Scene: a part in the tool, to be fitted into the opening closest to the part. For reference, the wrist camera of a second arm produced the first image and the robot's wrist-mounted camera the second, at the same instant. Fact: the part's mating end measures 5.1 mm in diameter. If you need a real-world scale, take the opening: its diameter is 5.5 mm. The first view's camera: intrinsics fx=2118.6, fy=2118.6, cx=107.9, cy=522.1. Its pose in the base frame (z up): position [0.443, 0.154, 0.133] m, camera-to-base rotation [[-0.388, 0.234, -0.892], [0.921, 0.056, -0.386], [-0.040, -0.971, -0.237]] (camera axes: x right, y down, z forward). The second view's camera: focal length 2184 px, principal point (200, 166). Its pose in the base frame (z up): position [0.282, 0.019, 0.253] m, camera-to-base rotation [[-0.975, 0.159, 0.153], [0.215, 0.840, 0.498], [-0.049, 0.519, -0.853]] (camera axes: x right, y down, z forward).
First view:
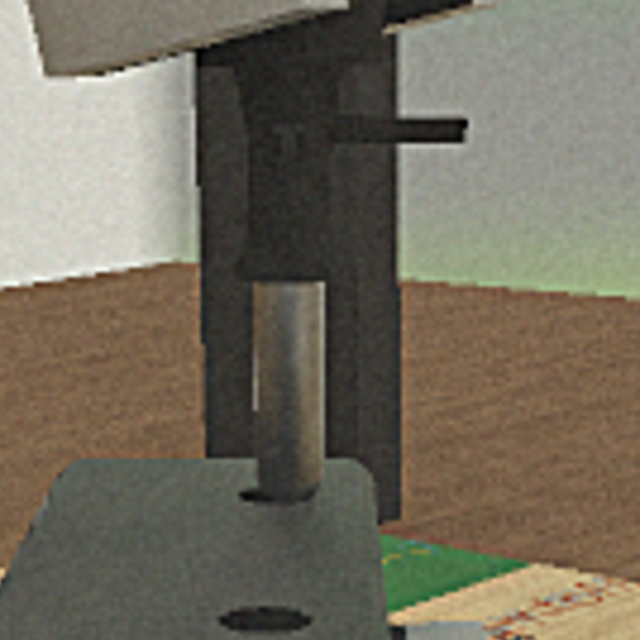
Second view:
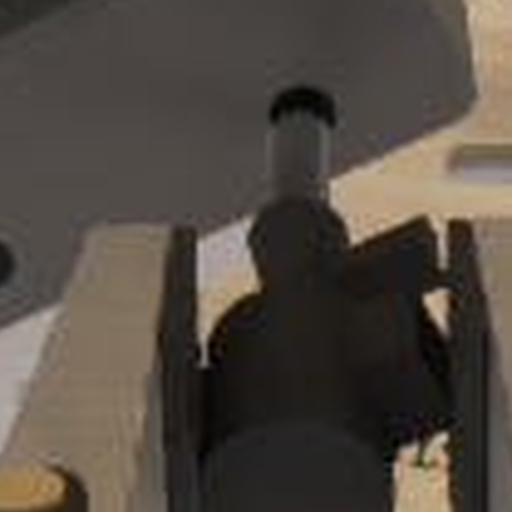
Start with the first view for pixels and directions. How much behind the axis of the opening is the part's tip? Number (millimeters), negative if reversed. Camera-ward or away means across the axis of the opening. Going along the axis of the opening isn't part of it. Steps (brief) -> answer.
The first view: tip at (289, 495), opening at (275, 494)
The second view: tip at (299, 129), opening at (302, 115)
Let g be the gap along the axis, d the offset away from the first view's camera, and s the offset to the right in the first view
s ≈ 1.0 mm
In the first view it looks -0.1 mm out along the axis: 0.97 g + 0.23 d = -0.1
In the second view it looks -0.2 mm across the axis (right is positive): 0.87 d + 0.5 s = -0.2
Solving: g = 0.1 mm, d = -0.8 mm
=> -0.8
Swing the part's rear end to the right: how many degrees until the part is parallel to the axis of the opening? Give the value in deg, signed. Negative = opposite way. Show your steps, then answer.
Tip at (289, 495)
30 mm back along its center line: (289, 72)
If it were straight, that would be at (289, 72)
The difference has a component of 0.0 px to the right
At about 14.58 px/mm, that's 0.0 / 14.58 = 0.0 mm
Its rear end leans asin(0.0 / 30) = 0° that way
=> 0
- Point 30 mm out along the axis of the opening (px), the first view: (274, 74)
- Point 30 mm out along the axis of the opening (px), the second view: (300, 338)
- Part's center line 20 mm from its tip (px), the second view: (297, 271)
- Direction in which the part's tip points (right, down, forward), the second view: [0.04, -0.54, 0.84]
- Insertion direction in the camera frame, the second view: [0.04, -0.54, 0.84]
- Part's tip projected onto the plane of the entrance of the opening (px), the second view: (299, 129)
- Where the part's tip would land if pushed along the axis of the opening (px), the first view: (289, 497)
